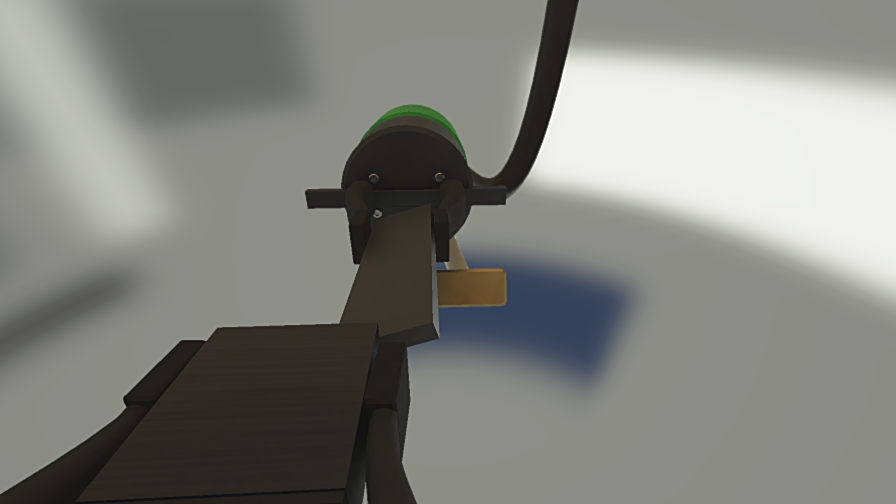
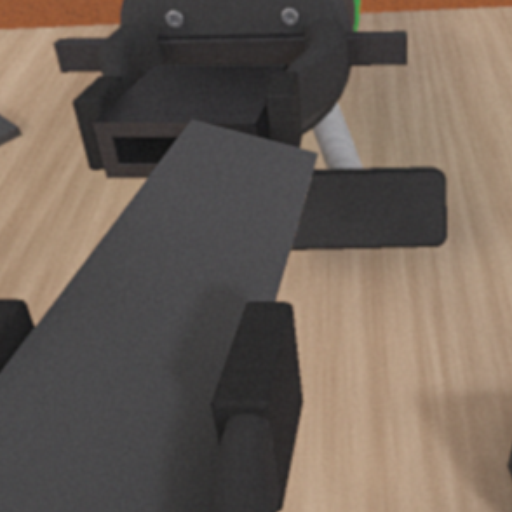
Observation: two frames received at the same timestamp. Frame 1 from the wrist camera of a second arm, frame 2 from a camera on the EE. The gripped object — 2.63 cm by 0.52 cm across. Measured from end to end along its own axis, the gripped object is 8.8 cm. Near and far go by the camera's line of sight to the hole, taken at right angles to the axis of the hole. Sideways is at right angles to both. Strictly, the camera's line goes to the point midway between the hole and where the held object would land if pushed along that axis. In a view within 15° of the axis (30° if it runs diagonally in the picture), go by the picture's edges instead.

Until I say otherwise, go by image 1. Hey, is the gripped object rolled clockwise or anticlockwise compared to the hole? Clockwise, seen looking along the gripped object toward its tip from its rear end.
Clockwise
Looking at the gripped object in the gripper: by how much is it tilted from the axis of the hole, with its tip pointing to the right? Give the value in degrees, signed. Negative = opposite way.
0
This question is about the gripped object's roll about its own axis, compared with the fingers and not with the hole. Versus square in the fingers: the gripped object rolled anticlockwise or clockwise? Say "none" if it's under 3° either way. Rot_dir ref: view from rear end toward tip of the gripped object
Clockwise
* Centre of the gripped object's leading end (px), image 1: (384, 345)
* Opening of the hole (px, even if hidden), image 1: (303, 348)
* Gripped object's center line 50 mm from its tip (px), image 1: (398, 253)
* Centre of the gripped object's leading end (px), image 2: (253, 146)
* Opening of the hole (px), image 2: (179, 151)
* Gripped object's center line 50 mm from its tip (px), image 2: (173, 307)
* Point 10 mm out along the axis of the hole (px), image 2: (163, 173)
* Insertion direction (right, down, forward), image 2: [0.03, -0.46, 0.89]
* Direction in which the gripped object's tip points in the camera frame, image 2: [0.03, -0.46, 0.89]
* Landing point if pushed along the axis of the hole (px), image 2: (258, 138)
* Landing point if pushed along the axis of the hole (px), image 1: (382, 357)
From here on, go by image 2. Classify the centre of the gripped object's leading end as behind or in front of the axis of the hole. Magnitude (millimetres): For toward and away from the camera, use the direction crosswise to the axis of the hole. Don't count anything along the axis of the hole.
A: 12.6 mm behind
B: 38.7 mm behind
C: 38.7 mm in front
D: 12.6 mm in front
D
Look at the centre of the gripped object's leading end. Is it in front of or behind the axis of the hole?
In front
